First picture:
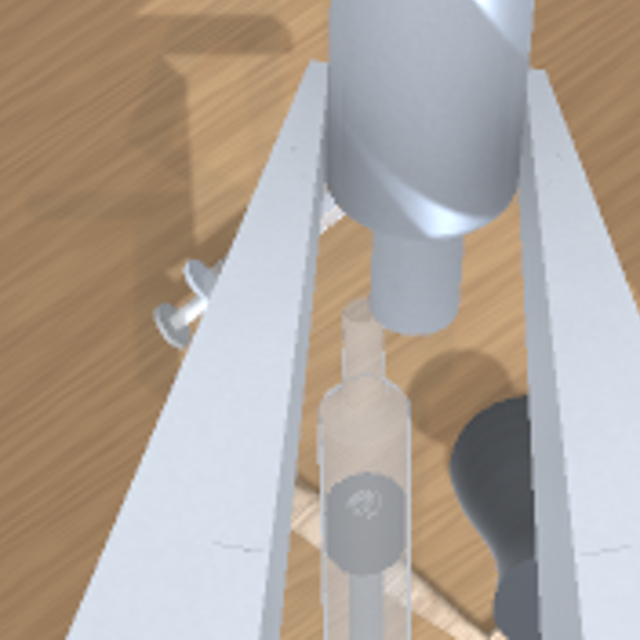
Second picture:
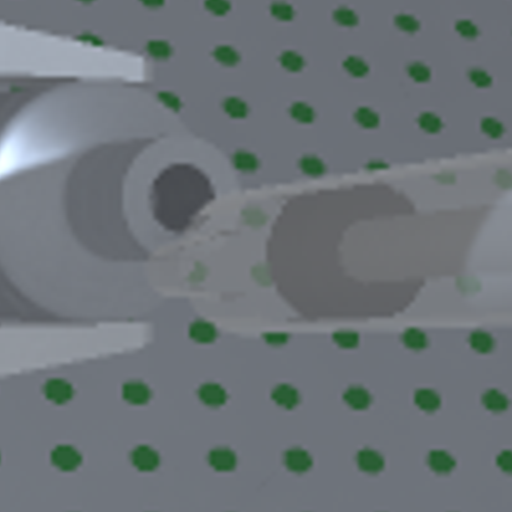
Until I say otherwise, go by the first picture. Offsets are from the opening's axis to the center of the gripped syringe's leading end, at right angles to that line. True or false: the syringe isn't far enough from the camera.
True
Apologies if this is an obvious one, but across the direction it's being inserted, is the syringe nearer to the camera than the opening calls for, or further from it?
nearer
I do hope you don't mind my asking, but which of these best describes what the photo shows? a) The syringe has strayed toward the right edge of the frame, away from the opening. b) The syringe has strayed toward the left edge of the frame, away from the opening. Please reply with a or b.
b
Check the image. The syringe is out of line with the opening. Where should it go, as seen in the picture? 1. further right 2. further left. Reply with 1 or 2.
1
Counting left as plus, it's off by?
6 mm
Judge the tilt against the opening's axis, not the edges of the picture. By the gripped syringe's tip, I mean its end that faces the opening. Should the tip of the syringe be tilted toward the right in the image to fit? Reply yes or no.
yes
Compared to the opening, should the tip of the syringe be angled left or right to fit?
Right.
